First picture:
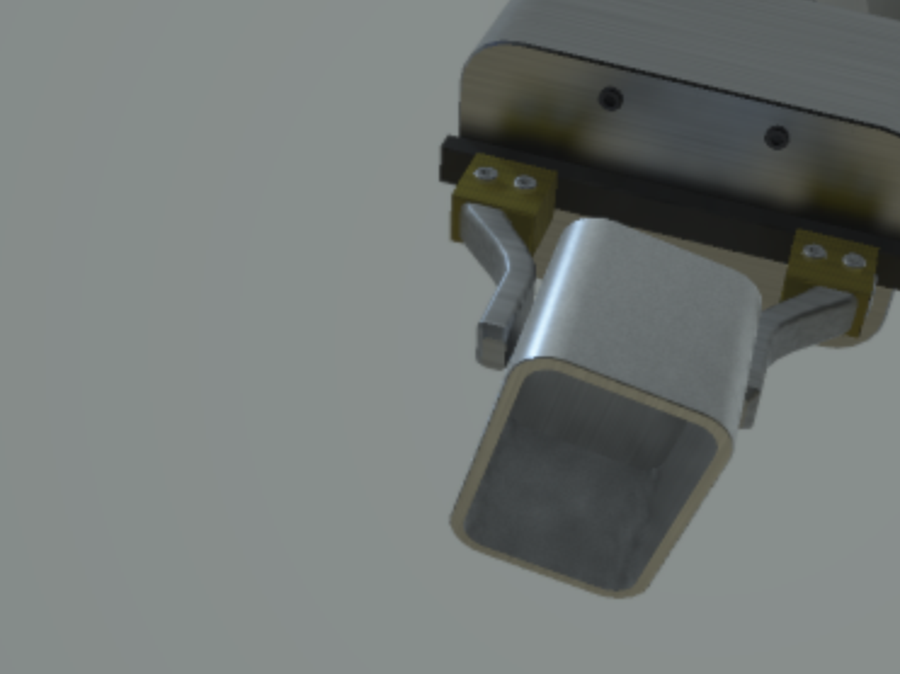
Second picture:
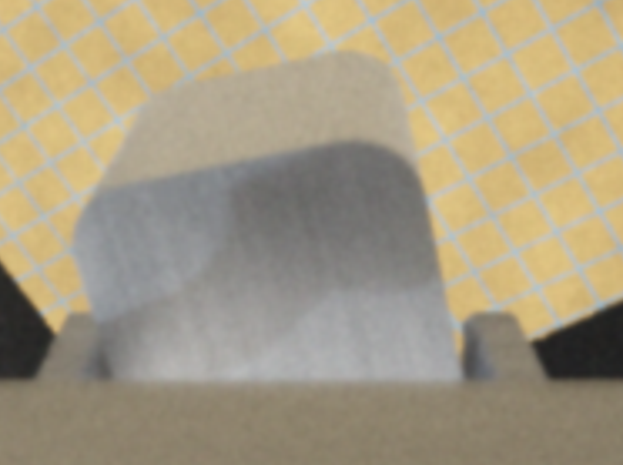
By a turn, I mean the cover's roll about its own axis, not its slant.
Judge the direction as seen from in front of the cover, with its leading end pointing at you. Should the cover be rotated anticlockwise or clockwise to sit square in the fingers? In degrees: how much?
anticlockwise, 13°

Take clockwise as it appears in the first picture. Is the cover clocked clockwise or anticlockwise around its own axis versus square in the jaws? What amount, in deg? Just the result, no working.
clockwise, 13°

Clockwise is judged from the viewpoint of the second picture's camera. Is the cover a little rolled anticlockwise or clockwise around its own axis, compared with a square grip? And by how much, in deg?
anticlockwise, 13°

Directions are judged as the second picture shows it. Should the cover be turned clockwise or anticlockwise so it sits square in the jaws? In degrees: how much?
clockwise, 13°
